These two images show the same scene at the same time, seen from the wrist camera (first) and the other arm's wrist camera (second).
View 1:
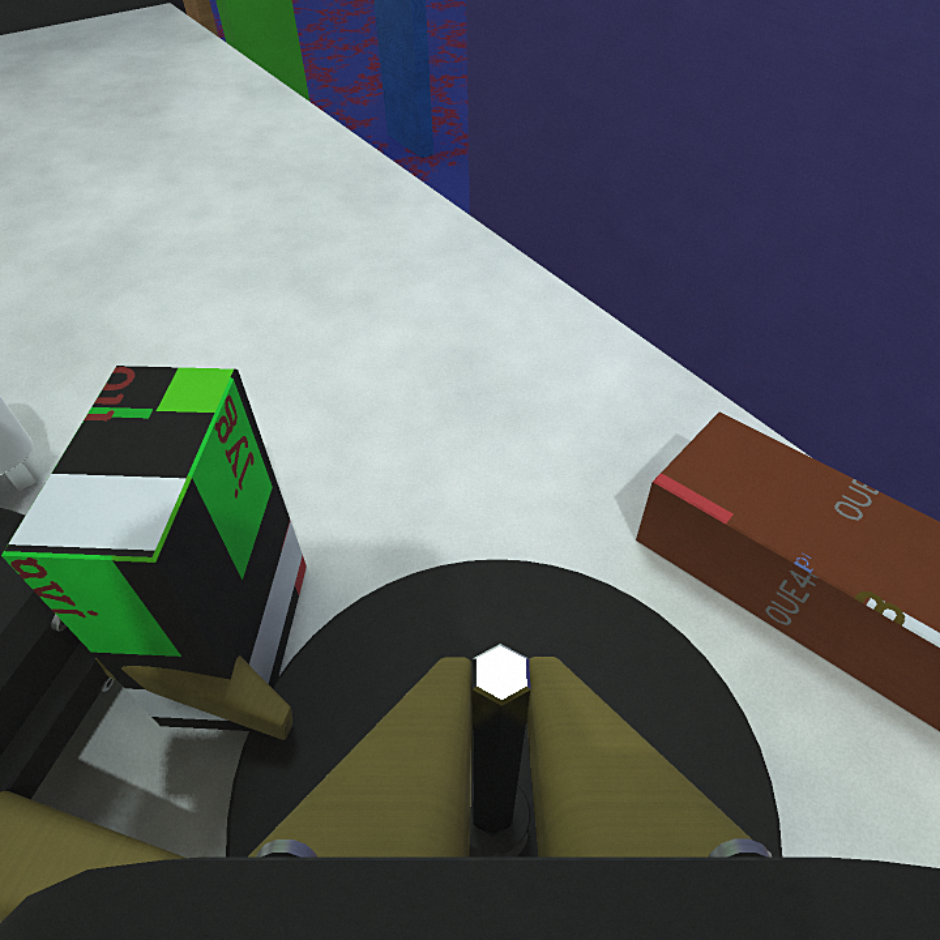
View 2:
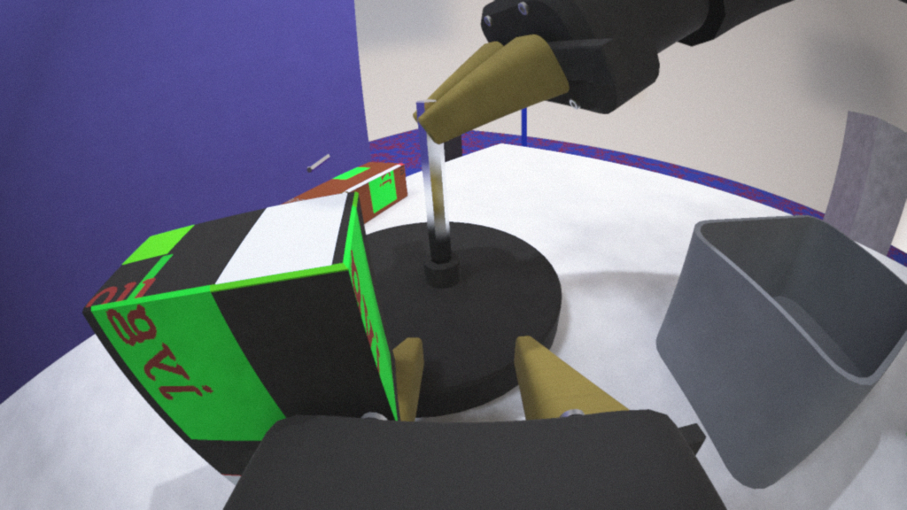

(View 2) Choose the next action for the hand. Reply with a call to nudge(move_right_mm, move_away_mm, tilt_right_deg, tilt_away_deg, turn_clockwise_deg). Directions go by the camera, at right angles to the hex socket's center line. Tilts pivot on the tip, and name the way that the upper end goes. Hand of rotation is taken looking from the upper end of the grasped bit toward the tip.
nudge(0.0, 0.0, 0, 0, 0)
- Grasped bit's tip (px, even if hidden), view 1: [492, 811]
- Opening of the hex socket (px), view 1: [492, 812]
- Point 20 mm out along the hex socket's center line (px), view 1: [493, 783]
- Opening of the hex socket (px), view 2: [441, 258]
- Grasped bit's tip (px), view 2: [441, 256]
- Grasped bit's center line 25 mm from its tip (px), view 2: [436, 204]
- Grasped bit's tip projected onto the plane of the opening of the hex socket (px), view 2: [441, 258]
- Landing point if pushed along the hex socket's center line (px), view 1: [492, 812]
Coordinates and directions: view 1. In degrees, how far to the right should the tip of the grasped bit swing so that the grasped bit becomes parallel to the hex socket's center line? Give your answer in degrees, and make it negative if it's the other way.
0
